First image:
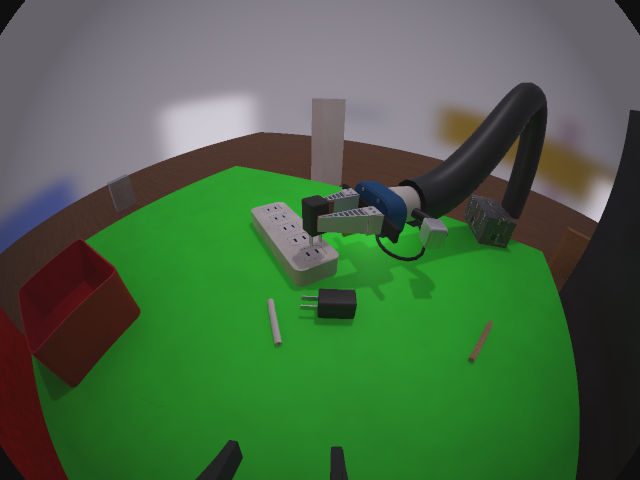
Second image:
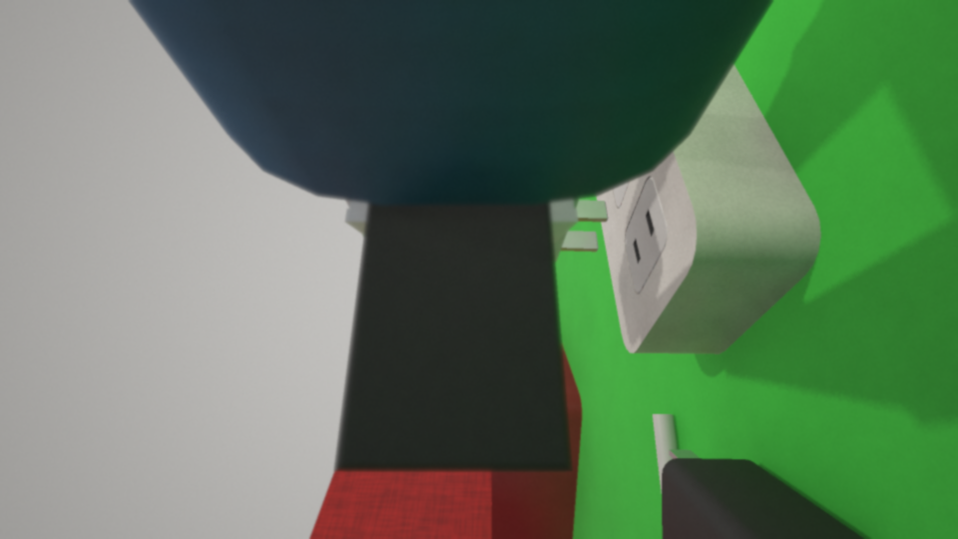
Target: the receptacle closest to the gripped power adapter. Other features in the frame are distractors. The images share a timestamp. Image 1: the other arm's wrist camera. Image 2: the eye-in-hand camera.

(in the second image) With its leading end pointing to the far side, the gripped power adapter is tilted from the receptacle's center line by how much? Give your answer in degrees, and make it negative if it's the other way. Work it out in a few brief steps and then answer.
If it were straight, the gripped power adapter would be seen about 76° from end-on
It's seen about 77° from end-on
Its back end leans 77 - 76 = 1° to the far side, so its leading end points to the near side
So: -1
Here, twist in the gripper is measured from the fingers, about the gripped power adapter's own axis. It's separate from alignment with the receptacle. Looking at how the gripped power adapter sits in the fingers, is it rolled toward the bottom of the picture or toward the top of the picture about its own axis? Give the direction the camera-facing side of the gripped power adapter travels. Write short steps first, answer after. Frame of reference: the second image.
Across its leading end, its midline runs from x=600, y=218 to x=602, y=235
Square in the fingers, that would run from x=600, y=217 to x=602, y=237
So it's rolled about 10° toward the top of the picture
So: Up
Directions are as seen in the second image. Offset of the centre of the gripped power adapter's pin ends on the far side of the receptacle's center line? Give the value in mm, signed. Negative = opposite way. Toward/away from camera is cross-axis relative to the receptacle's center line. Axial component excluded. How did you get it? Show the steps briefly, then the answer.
The second image: leading end at x=601, y=227, receptacle at x=642, y=237
The first image: leading end at x=315, y=243, receptacle at x=312, y=252
Let g be the gap along the axis, d the offset away from the second image's camera, and s the offset downward in the second image
s ≈ -2.8 mm
In the second image it looks 10.8 mm out along the axis: 0.95 g + 0.33 d = 10.8
In the first image it looks 3.8 mm across the axis (right is positive): -0.99 d - 0.17 s = 3.8
Solving: g = 12.5 mm, d = -3.4 mm
So: -3.4
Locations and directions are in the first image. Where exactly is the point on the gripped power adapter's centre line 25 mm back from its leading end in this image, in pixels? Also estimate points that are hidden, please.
x=315, y=224
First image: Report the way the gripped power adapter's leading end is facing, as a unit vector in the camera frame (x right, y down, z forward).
[0.00, 0.84, 0.54]
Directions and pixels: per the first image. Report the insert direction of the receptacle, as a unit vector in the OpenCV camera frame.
[-0.02, 0.82, 0.56]
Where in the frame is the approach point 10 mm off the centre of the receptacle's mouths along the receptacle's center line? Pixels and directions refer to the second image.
x=607, y=237
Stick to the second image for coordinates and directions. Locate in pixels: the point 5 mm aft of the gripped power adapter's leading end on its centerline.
x=583, y=226
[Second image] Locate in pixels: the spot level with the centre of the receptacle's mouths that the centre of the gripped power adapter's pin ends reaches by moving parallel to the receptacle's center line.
x=647, y=227
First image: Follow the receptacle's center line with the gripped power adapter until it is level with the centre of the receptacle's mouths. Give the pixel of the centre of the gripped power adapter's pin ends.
x=315, y=251
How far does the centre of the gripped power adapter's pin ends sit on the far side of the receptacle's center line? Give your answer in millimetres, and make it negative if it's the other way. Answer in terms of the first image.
2.2
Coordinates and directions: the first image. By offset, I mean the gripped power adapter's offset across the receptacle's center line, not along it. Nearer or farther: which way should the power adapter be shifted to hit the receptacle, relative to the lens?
Nearer
